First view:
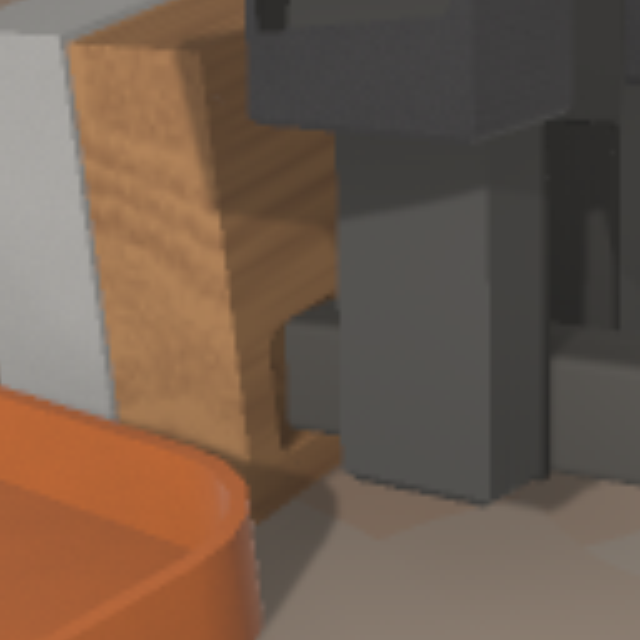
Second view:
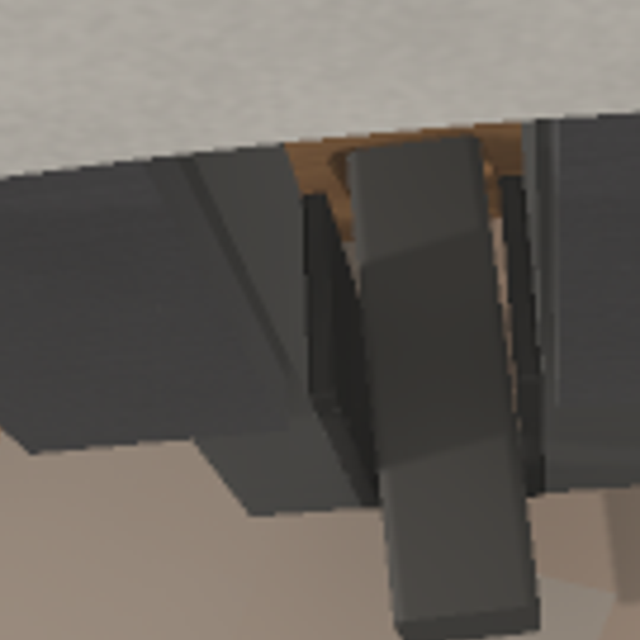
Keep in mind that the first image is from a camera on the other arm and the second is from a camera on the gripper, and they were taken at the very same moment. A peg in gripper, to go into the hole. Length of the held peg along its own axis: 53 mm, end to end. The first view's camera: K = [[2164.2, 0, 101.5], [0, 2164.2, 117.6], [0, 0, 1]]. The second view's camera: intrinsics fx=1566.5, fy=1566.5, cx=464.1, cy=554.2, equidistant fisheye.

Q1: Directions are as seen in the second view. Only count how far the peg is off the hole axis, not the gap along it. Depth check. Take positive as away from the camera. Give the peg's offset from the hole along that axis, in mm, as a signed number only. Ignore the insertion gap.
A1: -1

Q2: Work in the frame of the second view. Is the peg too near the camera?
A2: Yes

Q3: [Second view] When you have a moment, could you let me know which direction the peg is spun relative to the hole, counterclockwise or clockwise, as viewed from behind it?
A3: Clockwise

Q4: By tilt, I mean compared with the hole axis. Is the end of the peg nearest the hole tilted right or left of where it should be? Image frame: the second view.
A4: left
